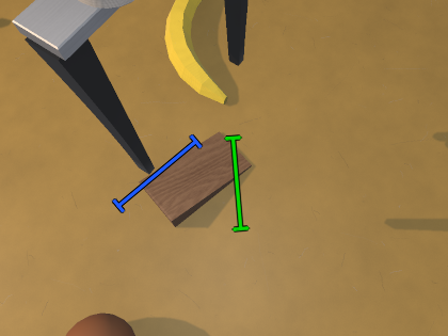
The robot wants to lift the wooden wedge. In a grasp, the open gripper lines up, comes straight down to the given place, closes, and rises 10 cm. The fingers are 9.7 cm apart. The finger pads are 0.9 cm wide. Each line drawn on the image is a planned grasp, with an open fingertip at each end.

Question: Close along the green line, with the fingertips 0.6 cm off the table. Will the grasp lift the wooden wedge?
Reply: No.
